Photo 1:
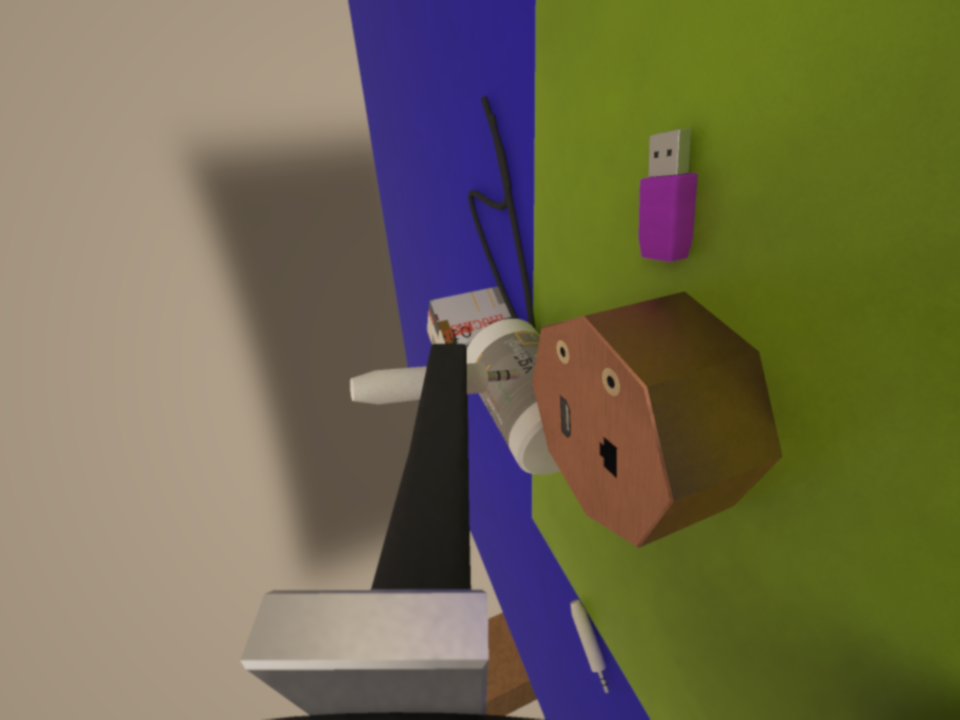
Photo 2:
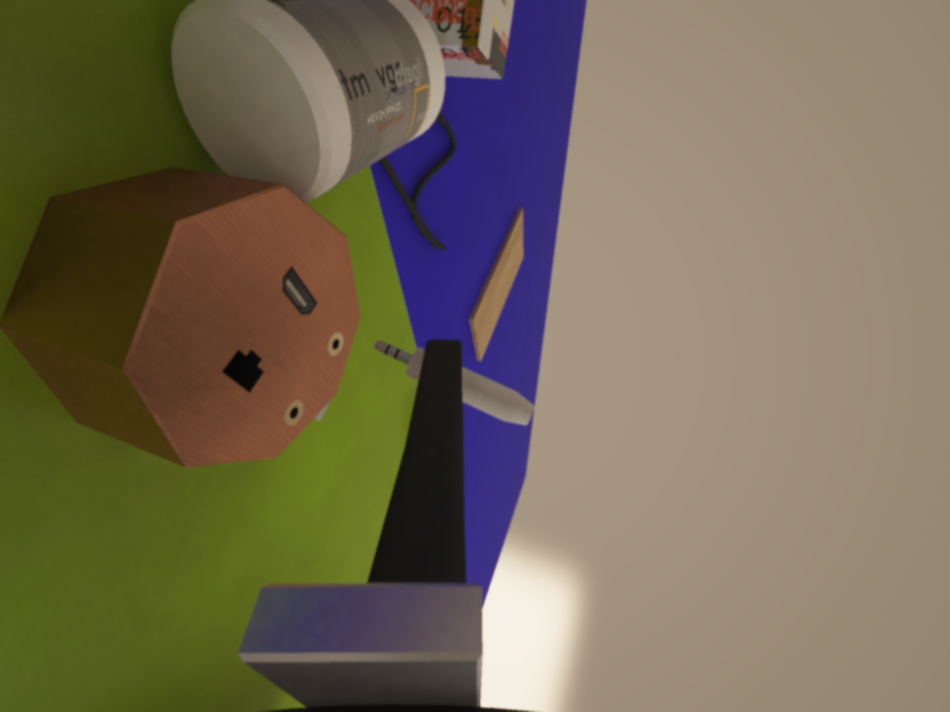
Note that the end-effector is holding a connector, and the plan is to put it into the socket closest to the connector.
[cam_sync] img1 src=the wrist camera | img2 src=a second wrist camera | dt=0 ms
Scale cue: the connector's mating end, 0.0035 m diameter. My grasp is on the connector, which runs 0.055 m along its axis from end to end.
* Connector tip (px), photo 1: (517, 374)
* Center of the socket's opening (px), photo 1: (562, 352)
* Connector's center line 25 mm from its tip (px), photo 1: (450, 380)
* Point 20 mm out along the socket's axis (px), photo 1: (510, 366)
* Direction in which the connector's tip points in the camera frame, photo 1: [0.90, -0.07, 0.43]
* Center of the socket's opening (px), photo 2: (335, 344)
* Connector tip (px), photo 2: (375, 344)
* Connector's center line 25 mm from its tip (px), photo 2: (443, 375)
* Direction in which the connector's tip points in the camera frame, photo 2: [-0.90, -0.41, 0.12]
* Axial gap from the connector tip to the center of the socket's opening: 17 mm
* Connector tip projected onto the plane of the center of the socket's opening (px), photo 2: (332, 332)
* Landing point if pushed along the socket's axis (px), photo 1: (560, 362)
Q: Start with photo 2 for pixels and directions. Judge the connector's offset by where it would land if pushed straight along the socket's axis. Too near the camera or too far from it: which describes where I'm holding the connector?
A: Too near the camera.
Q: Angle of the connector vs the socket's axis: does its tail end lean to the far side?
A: Yes
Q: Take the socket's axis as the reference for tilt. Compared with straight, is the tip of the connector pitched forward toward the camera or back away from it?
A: The tip is pitched forward toward the camera.
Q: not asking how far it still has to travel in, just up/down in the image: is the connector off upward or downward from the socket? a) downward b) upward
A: b
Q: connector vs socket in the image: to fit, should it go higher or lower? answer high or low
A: low
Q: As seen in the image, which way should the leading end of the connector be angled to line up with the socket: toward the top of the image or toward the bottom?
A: bottom
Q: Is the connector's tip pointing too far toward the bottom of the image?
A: No
